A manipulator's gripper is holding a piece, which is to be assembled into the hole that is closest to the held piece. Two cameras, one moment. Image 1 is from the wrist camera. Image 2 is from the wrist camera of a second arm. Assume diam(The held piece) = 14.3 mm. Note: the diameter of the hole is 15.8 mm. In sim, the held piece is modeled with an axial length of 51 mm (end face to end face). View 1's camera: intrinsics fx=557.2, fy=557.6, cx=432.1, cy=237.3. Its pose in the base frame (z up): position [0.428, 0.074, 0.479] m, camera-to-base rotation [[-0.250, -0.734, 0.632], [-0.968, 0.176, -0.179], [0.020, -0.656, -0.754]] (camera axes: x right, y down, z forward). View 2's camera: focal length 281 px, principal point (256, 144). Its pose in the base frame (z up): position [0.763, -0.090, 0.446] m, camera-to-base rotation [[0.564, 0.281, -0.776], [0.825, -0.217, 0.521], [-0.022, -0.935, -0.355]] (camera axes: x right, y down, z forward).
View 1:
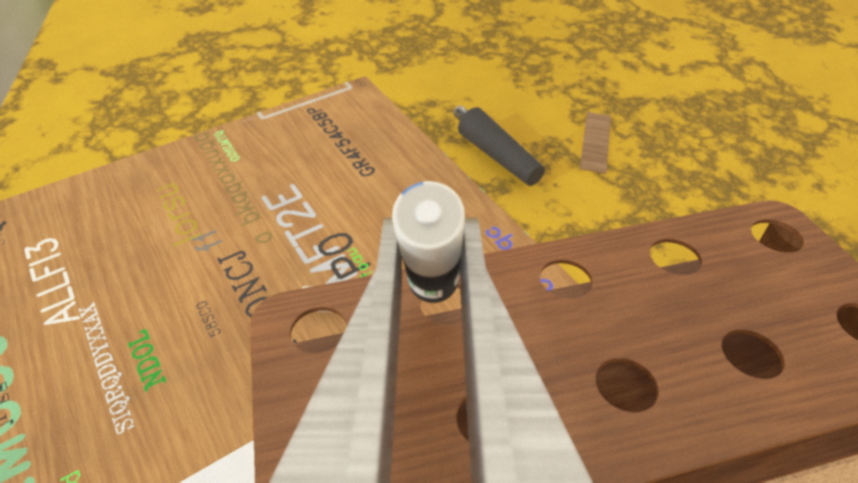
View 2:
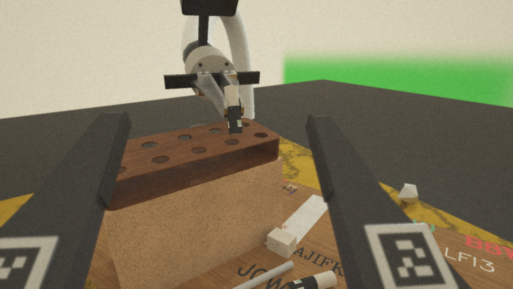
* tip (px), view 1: (433, 278)
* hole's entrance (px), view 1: (447, 302)
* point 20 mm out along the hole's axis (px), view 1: (448, 255)
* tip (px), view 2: (235, 134)
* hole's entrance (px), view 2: (231, 142)
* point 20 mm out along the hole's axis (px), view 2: (231, 124)
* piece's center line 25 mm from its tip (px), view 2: (233, 110)
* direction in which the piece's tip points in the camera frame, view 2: [0.11, 0.99, -0.01]
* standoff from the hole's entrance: 9 mm
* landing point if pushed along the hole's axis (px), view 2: (235, 142)
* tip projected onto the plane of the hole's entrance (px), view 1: (433, 299)
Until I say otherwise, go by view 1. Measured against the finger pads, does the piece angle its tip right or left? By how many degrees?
right, 1.4°
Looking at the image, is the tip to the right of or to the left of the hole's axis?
left
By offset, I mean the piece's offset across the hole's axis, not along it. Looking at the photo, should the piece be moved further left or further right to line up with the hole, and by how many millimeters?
Further right, 4 mm
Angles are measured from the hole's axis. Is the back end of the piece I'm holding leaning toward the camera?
Yes.
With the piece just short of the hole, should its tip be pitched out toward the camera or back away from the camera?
Out toward the camera
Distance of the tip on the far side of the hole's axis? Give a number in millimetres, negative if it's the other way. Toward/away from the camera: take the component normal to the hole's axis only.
1
